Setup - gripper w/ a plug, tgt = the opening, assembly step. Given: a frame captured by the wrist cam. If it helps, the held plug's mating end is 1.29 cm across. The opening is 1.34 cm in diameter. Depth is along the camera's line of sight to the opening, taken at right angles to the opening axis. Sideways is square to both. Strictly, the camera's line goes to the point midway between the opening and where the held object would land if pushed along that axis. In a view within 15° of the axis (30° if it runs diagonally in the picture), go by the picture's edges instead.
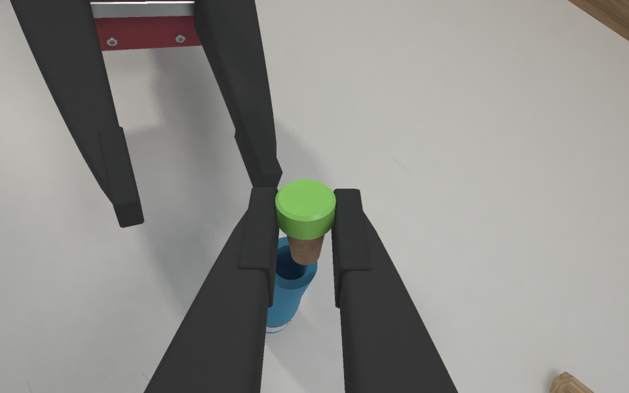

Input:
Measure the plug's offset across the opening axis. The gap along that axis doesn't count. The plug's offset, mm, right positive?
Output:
3.6 mm
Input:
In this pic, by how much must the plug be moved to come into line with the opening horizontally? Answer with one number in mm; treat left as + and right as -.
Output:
+3.6 mm
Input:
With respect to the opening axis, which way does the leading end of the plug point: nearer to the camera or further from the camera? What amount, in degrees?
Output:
Nearer, 13 deg
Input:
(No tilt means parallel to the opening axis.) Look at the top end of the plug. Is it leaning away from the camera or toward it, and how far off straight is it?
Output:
Away from the camera, 13 degrees
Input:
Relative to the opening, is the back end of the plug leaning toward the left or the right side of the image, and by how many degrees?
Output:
Toward the left side, 16 degrees
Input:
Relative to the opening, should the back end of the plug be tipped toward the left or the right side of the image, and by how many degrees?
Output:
Toward the right side, 16 degrees
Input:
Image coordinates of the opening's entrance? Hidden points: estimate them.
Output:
(290, 262)
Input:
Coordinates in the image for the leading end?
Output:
(305, 253)
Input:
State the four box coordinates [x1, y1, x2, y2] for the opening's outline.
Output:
[272, 245, 308, 280]
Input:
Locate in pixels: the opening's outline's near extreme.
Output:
(282, 278)
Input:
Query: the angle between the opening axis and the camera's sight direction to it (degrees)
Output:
22 deg
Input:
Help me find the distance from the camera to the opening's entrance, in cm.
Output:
14.8 cm
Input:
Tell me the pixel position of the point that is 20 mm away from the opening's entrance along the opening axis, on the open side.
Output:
(299, 240)
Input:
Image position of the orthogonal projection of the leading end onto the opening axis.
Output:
(294, 251)
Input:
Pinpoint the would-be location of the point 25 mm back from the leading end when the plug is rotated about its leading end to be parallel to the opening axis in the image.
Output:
(321, 222)
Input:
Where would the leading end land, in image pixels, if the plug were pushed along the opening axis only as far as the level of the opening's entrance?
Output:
(300, 263)
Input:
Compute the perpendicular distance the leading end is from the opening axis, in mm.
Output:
3.7 mm
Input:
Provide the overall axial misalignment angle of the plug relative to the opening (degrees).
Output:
20 deg
